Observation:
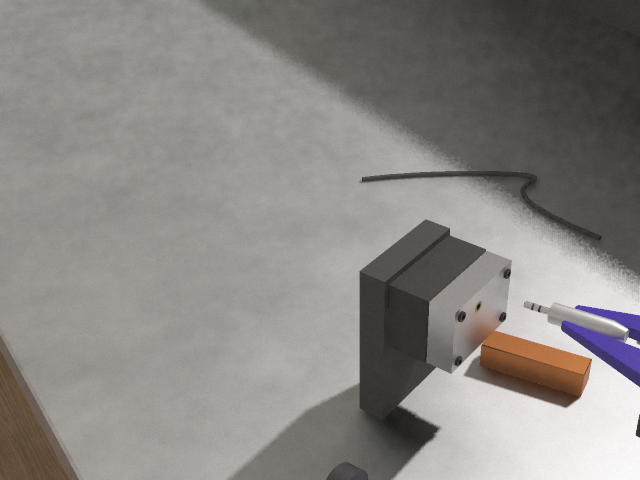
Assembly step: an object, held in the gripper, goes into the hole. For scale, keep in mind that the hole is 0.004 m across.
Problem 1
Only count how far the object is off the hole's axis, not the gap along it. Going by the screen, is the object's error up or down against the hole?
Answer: The error is up on the screen.
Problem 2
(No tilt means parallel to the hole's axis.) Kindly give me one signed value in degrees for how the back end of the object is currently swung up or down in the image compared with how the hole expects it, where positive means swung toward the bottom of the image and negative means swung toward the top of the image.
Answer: -4°
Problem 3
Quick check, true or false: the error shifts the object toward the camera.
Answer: True
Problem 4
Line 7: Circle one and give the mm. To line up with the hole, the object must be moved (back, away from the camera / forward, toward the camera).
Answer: Back, away from the camera, 27 mm
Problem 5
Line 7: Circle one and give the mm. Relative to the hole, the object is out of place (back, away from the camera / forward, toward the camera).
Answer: Forward, toward the camera, 27 mm
